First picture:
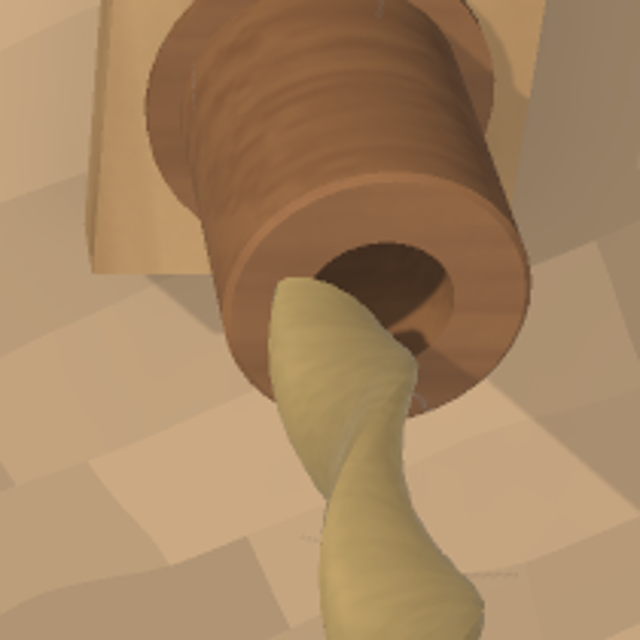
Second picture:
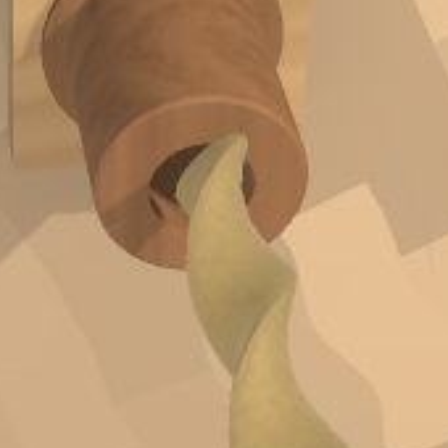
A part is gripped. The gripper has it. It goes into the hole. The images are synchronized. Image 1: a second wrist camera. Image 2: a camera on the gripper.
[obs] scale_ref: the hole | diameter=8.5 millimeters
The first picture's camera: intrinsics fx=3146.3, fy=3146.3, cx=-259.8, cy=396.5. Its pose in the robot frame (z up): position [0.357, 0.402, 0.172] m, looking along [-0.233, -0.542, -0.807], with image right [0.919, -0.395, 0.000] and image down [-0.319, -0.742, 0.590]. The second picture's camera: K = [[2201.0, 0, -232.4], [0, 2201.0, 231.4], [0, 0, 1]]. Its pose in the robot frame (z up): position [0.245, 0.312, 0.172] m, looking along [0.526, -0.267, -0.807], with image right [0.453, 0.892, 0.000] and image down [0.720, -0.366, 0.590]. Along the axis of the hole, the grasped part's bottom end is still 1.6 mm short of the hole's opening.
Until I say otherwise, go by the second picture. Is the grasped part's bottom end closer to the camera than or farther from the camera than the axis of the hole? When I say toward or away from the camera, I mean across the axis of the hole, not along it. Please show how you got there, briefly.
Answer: The second picture: leading end at (211, 169), hole at (201, 187)
The first picture: leading end at (330, 317), hole at (377, 306)
Let g be the gap along the axis, d the offset away from the second picture's camera, and s the offset to the right in the second picture
s ≈ 1.1 mm
In the second picture it looks -1.2 mm out along the axis: 0.6 g + 0.8 d = -1.2
In the first picture it looks -2.6 mm across the axis (right is positive): 1.0 d + 0.07 s = -2.6
Solving: g = 1.6 mm, d = -2.7 mm
=> Closer
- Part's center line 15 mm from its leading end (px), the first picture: (372, 486)
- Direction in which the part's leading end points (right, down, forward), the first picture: [0.01, -0.60, 0.80]
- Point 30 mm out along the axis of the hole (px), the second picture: (271, 439)
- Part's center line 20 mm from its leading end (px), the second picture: (254, 327)
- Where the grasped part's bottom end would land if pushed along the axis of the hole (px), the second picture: (208, 157)
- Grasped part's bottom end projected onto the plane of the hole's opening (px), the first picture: (326, 300)
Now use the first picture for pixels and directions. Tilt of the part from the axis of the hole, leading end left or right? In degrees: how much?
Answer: 1 degree right
